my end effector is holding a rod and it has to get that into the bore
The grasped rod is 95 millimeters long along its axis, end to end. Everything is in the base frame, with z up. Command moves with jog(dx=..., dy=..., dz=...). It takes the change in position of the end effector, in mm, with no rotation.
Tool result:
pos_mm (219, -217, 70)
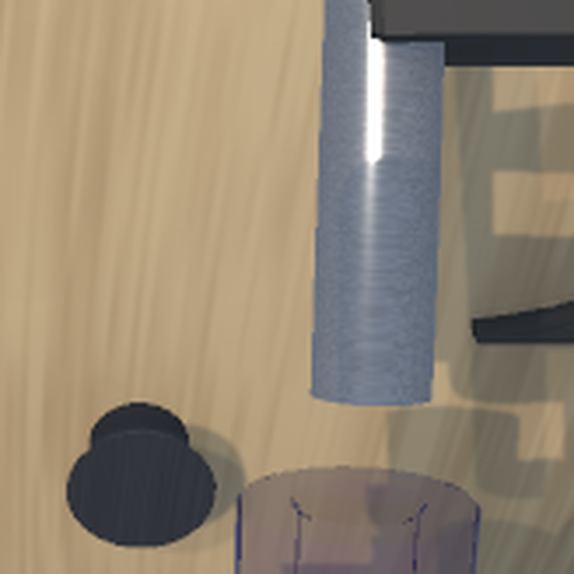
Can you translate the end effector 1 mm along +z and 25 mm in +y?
jog(dx=0, dy=25, dz=1)
